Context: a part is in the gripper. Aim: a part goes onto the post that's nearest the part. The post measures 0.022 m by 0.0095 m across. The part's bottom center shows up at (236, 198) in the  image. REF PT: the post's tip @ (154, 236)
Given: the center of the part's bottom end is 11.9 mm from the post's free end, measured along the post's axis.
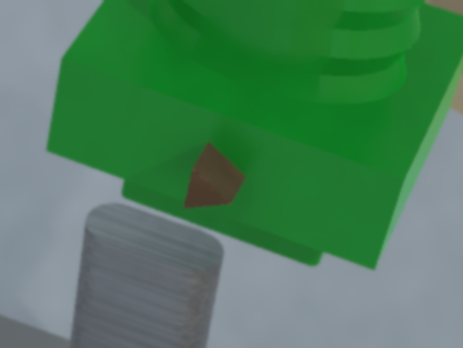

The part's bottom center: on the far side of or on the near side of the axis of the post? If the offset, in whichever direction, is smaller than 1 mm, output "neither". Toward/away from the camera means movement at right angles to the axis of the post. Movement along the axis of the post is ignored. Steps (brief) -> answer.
Bottom at (236, 198), post at (154, 236)
Gap along the axis ≈ 11.9 mm
Pushed straight on, it lands at (224, 259)
Its miss has a component of 11.8 px to the near side
Scale that way ≈ 4.23 px/mm
Offset = 11.8 / 4.23 = 2.8 mm
Final answer: near side
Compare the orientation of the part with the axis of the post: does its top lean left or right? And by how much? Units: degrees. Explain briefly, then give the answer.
Bottom at (236, 198)
30 mm back along its center line: (279, 29)
If it were straight, that would be at (269, 26)
The difference has a component of 10.6 px right
At about 7.39 px/mm, that's 10.6 / 7.39 = 1.4 mm
Its top leans asin(1.4 / 30) = 3° that way, so its bottom points left
Final answer: 3 degrees right
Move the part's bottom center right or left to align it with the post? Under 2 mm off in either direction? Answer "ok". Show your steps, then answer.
Bottom at (236, 198), post at (154, 236)
Gap along the axis ≈ 11.9 mm
Pushed straight on, it lands at (224, 259)
Its miss has a component of 72.9 px right
Scale that way ≈ 6.64 px/mm
Offset = 72.9 / 6.64 = 11.0 mm
Final answer: left
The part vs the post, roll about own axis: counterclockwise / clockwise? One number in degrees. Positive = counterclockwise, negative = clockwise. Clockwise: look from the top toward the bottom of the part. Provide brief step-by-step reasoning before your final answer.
Across its bottom, its midline runs from (139, 163) to (334, 233)
Matched to the post, that would run from (140, 162) to (333, 235)
So it's rolled about 1° counterclockwise
Final answer: +1
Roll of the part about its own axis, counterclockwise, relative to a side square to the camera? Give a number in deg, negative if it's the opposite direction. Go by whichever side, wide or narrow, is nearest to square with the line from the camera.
-10
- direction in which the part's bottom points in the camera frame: [-0.12, 0.69, 0.71]
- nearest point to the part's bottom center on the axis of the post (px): (164, 174)
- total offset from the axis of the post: 11.3 mm
